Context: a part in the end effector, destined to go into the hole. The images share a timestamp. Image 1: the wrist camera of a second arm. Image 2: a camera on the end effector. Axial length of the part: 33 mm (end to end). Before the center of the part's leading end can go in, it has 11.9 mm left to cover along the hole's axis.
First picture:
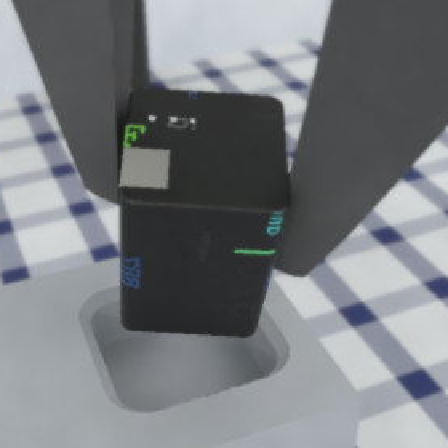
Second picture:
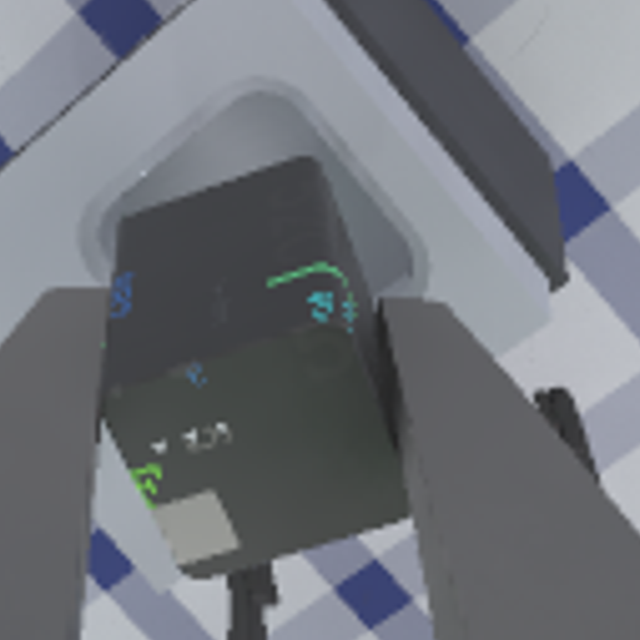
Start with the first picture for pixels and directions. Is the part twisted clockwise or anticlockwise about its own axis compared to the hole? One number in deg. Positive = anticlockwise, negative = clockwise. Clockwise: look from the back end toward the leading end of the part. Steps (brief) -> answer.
Across its leading end, its midline runs from (124, 274) to (255, 282)
Matched to the hole, that would run from (127, 294) to (250, 263)
So it's rolled about 21° clockwise
So: -21
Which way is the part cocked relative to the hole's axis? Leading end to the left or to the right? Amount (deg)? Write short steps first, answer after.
Leading end at (190, 278)
30 mm back along its center line: (204, 160)
If it were straight, that would be at (182, 124)
The difference has a component of 19.2 px to the right
At about 6.8 px/mm, that's 19.2 / 6.8 = 2.8 mm
Its back end leans asin(2.8 / 30) = 5° that way, so its leading end points to the left
So: 5 degrees left
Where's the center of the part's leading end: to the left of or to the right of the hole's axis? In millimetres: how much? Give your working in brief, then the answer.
Leading end at (190, 278), hole at (180, 330)
Gap along the axis ≈ 11.9 mm
Pushed straight in, it lands at (192, 328)
Its miss has a component of 12.4 px to the right
Scale that way ≈ 5.41 px/mm
Offset = 12.4 / 5.41 = 2.3 mm
So: 2.3 mm right
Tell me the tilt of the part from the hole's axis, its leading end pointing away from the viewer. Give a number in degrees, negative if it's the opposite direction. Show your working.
If it were straight, the part would be seen about 51° from end-on
It's seen about 35° from end-on
Its back end leans 51 - 35 = 16° toward the viewer, so its leading end points away from the viewer
So: +16
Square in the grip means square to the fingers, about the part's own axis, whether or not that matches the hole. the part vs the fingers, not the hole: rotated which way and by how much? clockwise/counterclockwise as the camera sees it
counterclockwise, 23°
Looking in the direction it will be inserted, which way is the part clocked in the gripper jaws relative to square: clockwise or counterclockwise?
Counterclockwise
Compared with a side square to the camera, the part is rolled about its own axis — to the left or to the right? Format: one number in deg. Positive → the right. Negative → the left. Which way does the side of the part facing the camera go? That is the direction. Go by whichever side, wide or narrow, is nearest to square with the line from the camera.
+4
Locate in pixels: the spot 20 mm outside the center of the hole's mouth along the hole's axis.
(174, 242)
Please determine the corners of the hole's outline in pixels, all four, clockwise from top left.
(83, 301), (224, 264), (289, 361), (124, 411)
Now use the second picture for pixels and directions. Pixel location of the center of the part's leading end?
(249, 274)
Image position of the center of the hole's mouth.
(250, 255)
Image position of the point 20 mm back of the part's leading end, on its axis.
(256, 376)
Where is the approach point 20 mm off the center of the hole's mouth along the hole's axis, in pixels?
(216, 305)
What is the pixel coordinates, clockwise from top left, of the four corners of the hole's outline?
(75, 233), (265, 73), (432, 278), (236, 422)
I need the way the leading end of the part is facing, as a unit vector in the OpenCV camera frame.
[-0.01, -0.51, 0.86]
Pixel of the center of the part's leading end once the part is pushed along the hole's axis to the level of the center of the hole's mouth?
(267, 246)
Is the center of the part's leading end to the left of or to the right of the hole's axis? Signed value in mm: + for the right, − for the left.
+2.0
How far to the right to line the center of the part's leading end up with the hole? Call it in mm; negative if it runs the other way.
-2.0
